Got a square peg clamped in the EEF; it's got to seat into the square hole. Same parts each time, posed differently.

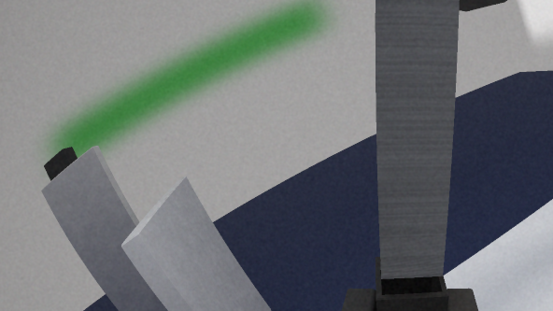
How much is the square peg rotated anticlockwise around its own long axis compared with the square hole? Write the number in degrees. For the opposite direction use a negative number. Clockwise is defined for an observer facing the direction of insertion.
0.0

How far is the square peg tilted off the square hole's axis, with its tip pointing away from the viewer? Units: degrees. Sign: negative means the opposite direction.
0.0

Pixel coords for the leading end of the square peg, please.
[409, 259]

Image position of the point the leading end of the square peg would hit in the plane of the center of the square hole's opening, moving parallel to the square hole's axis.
[409, 274]

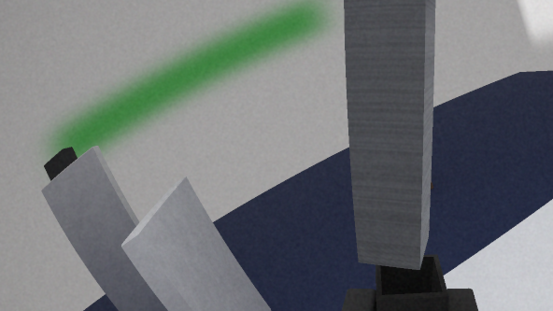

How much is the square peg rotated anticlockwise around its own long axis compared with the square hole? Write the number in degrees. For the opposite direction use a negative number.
-15.8

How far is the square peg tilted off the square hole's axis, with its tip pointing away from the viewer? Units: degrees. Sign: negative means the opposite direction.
0.0

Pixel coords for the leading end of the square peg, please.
[395, 248]

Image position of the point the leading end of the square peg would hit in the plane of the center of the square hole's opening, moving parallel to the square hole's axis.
[395, 274]
